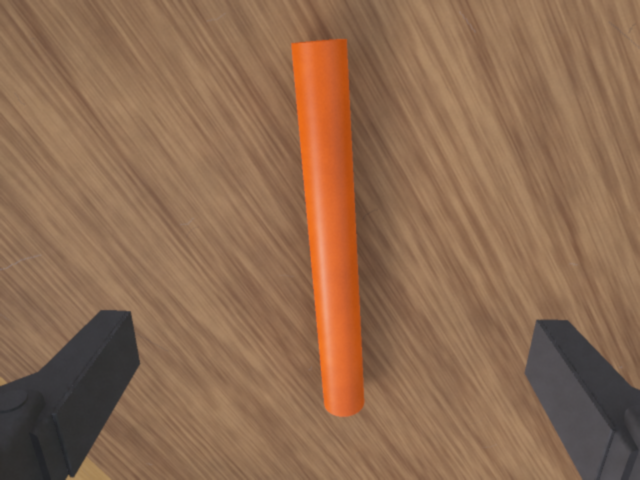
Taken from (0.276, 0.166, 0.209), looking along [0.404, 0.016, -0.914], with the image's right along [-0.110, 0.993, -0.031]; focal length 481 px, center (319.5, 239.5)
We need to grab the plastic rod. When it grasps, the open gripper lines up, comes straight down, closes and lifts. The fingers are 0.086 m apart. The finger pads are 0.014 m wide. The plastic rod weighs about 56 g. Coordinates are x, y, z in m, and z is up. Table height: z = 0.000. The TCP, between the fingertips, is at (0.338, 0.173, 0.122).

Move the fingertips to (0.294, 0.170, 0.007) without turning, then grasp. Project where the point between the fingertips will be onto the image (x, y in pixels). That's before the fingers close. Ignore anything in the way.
(340, 79)

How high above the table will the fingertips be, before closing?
0.007 m

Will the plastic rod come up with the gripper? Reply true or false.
true

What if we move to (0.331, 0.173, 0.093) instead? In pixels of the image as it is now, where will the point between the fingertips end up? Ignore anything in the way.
(335, 254)

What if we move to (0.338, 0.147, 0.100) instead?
(234, 280)

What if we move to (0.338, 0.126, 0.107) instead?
(140, 285)
